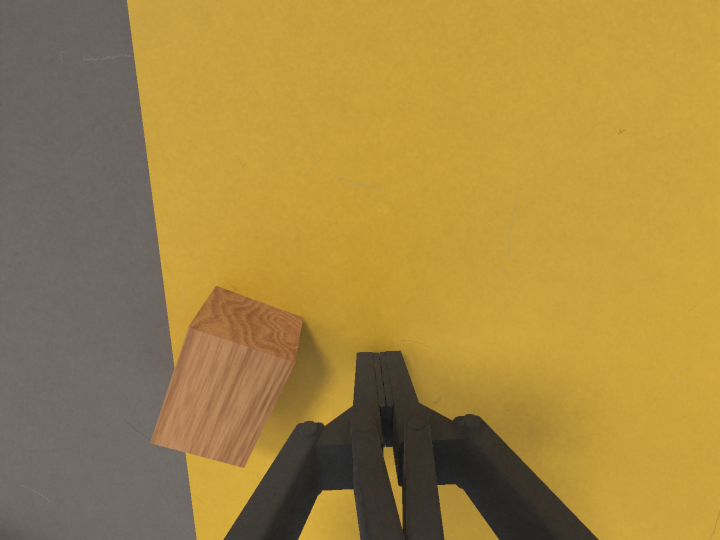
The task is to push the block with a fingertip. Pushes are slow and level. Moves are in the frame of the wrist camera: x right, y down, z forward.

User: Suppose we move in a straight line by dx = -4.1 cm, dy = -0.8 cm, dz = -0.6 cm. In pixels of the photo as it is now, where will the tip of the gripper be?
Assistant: (264, 352)

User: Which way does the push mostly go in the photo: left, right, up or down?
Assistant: left

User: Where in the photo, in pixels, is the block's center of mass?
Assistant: (230, 377)

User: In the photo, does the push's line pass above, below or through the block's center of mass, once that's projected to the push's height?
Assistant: Above it

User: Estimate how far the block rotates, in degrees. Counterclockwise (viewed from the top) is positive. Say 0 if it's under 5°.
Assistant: 27
